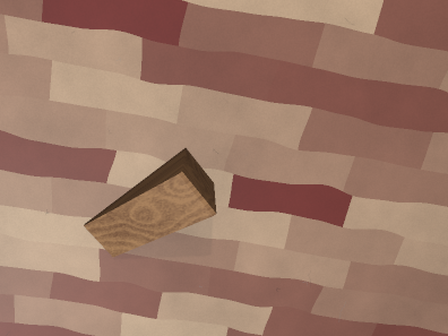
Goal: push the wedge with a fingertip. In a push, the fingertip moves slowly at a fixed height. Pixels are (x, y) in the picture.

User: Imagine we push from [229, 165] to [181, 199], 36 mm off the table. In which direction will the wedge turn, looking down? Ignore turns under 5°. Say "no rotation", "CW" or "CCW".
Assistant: no rotation
